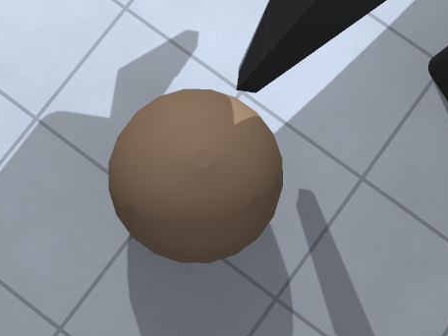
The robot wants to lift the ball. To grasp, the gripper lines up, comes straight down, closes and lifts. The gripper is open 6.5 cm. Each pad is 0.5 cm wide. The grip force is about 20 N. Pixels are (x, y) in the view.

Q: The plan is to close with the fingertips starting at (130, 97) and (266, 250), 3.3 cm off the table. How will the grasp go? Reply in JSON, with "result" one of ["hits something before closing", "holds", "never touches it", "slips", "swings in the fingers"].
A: {"result": "holds"}
